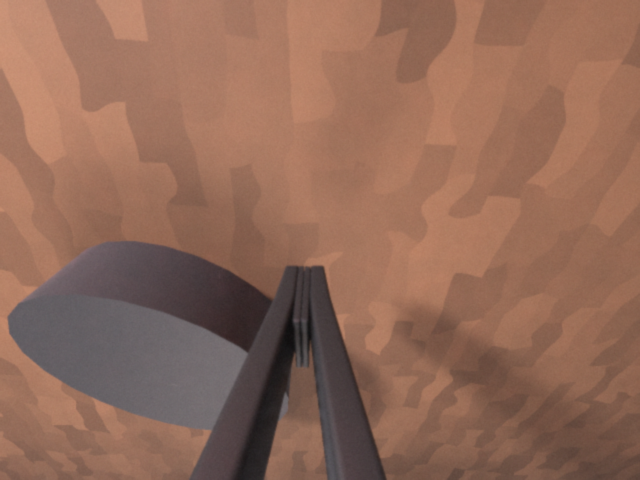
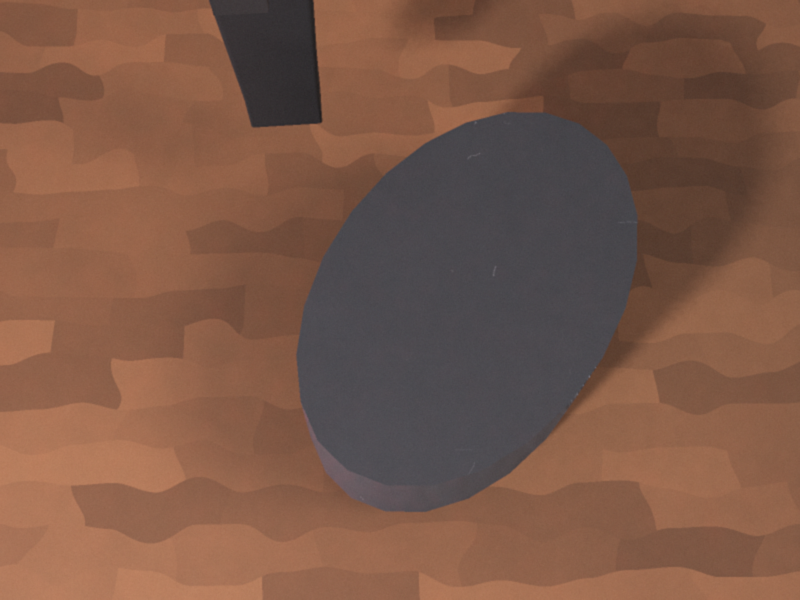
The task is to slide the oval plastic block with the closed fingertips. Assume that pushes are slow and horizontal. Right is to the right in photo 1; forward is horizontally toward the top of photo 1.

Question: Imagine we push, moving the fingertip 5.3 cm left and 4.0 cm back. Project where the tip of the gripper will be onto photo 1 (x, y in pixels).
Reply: [196, 351]

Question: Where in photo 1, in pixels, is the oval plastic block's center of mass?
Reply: [181, 343]

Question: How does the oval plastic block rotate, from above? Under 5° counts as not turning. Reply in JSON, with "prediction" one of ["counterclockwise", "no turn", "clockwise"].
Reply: {"prediction": "no turn"}
